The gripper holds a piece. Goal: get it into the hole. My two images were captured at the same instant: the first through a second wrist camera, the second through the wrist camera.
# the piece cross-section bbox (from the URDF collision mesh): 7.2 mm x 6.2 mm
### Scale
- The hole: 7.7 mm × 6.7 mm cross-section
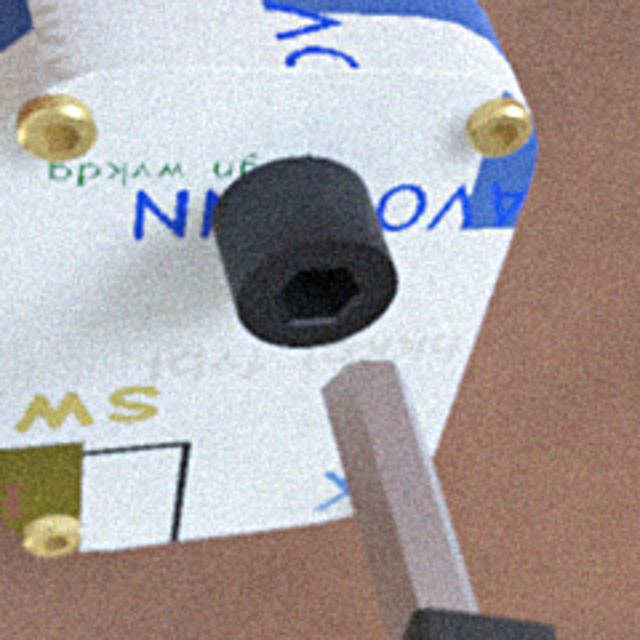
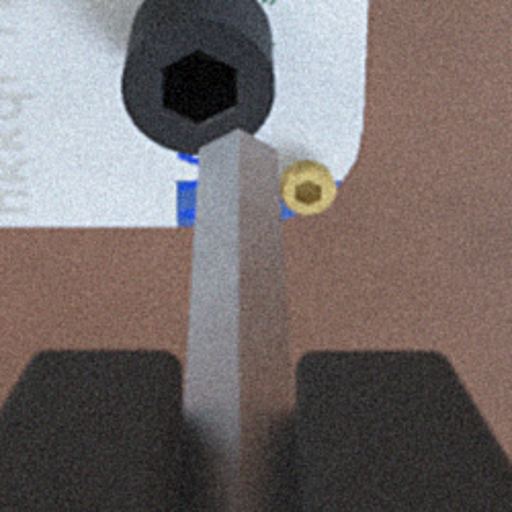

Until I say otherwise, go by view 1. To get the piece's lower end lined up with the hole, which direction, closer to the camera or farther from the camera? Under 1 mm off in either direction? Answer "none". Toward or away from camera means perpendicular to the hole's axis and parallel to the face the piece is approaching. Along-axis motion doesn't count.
Farther

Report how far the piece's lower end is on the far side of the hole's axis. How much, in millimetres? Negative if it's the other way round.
-3

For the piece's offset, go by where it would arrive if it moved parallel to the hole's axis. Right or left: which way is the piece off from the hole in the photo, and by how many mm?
Right, 1 mm

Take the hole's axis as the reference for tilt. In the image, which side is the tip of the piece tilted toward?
Right

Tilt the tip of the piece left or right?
Left

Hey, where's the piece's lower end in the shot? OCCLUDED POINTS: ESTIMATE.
x=363, y=381

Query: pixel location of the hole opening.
x=319, y=296

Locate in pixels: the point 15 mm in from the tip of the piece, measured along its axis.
x=408, y=538

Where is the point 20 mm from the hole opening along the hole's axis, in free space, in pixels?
x=380, y=487

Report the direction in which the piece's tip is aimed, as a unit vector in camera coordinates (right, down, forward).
[-0.32, -0.83, 0.46]

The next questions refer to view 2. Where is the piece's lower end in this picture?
x=238, y=165

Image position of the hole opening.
x=198, y=89

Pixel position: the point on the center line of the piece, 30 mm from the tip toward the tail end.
x=239, y=463

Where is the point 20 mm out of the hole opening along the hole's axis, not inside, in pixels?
x=189, y=226

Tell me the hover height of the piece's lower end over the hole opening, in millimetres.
12 mm

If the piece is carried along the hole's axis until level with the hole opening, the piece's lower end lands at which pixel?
x=238, y=89

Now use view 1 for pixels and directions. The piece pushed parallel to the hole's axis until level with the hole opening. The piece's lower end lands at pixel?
x=325, y=267

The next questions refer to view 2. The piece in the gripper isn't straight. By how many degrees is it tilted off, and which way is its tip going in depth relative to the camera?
2°, tip away from the camera

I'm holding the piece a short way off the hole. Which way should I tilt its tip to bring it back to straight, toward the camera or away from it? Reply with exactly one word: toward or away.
toward
